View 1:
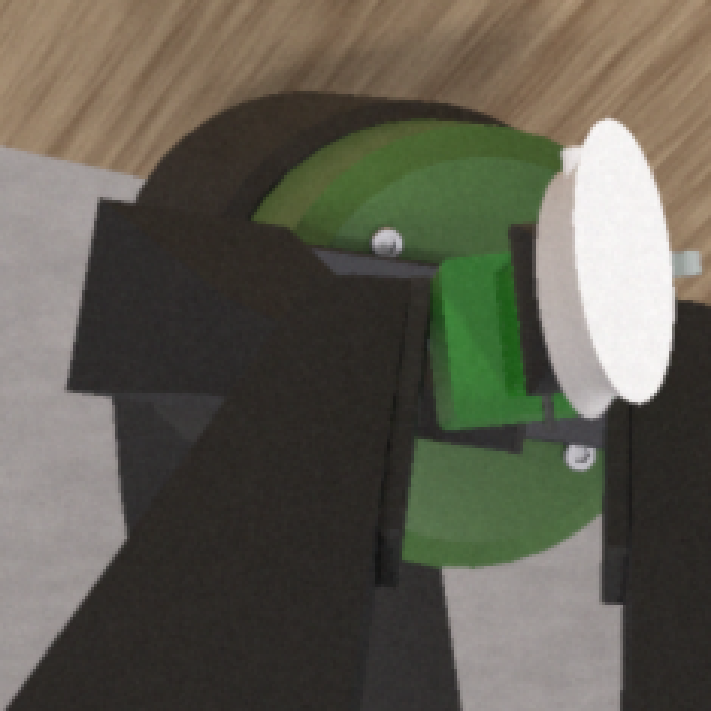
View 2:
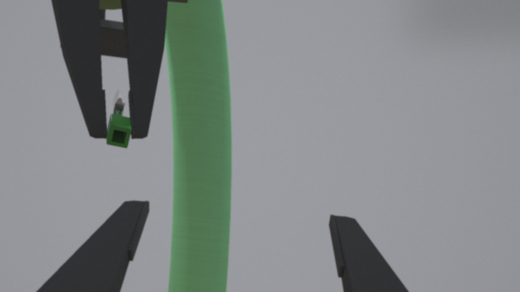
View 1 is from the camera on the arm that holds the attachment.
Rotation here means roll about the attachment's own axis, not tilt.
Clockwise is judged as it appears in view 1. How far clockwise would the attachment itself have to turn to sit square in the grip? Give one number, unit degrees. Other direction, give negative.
10.5
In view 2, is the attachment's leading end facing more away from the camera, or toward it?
toward
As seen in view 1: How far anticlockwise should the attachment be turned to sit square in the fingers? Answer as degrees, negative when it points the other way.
-10.5
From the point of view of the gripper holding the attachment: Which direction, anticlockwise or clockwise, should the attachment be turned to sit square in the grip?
clockwise
